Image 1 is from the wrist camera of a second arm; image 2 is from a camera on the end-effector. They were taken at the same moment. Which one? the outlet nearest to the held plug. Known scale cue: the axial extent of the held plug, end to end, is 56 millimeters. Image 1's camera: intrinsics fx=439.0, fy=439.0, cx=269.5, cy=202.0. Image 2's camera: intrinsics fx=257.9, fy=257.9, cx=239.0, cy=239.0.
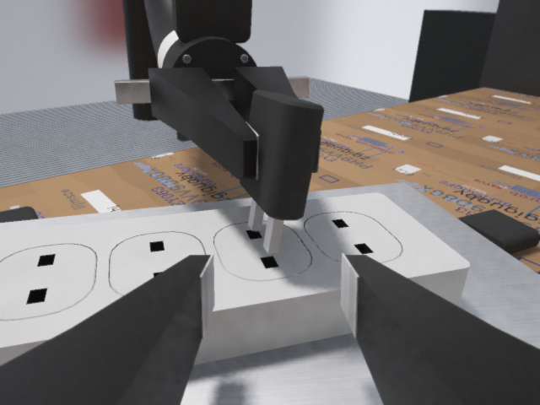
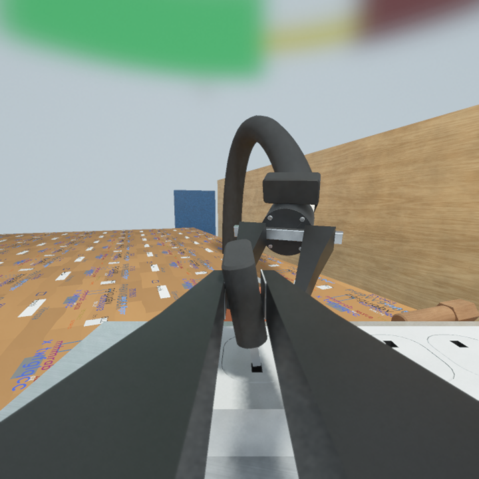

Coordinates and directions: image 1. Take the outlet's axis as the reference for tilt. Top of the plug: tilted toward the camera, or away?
Away

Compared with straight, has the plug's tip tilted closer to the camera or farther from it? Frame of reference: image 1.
Closer to the camera.

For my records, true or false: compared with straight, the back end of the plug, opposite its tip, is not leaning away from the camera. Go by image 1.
False

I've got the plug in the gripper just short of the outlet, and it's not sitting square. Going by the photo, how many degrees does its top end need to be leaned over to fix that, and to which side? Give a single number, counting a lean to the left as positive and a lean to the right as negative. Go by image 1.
8°

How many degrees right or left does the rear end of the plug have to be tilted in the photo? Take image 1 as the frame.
8° left.

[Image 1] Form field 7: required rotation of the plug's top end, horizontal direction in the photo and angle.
Left, 8°
